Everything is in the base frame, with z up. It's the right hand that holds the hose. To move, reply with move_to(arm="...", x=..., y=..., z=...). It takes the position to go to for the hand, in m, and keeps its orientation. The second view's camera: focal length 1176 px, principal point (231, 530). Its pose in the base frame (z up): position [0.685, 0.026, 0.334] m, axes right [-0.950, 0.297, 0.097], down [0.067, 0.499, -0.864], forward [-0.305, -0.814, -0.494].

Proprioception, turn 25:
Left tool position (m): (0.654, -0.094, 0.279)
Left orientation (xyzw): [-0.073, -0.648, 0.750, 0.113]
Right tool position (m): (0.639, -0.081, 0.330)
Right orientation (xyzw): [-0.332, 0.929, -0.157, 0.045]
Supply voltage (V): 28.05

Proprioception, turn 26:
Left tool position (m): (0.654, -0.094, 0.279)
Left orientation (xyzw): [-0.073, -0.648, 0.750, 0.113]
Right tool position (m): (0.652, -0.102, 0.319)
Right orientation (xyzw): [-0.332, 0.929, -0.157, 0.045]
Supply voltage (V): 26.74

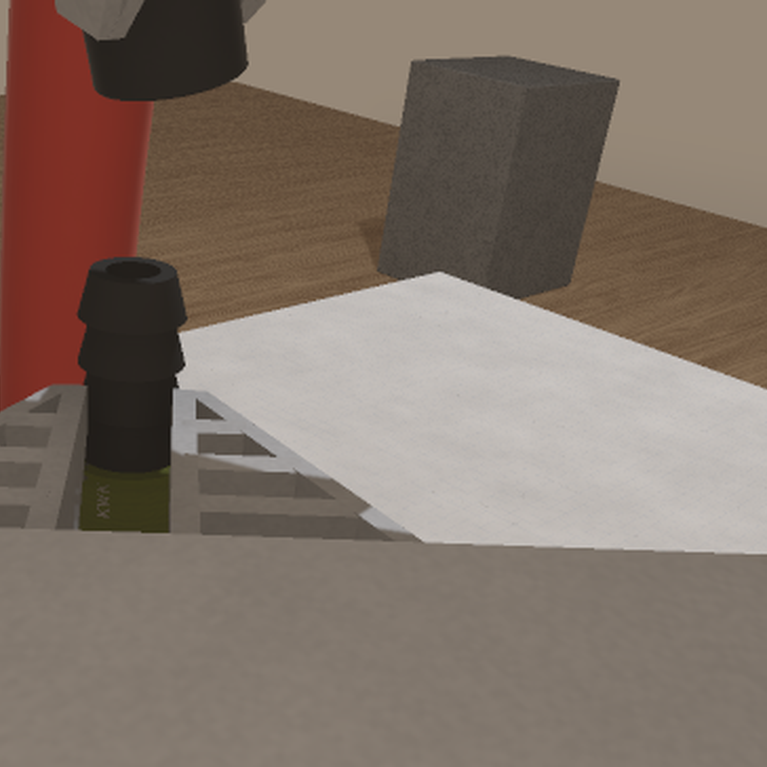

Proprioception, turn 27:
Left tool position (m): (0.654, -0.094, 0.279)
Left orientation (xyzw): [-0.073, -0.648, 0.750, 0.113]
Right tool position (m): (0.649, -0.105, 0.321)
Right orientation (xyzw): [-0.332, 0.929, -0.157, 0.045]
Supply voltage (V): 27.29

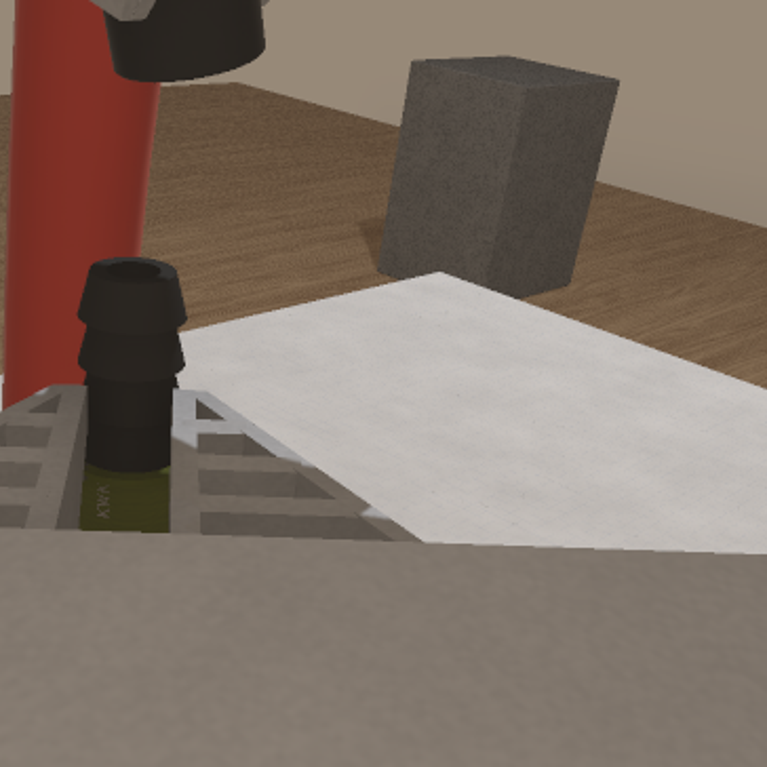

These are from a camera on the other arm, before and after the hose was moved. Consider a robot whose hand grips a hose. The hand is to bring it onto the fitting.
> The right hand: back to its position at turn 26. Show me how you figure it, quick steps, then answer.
Now at (0.649, -0.105, 0.321)
Move by (0.003, 0.003, -0.002)
x: 0.649 + 0.003 = 0.652
y: -0.105 + 0.003 = -0.102
z: 0.321 - 0.002 = 0.319
Final answer: move_to(arm="right", x=0.652, y=-0.102, z=0.319)
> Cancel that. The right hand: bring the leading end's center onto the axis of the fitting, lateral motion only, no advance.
move_to(arm="right", x=0.657, y=-0.097, z=0.321)
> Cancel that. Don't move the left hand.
move_to(arm="left", x=0.654, y=-0.094, z=0.279)
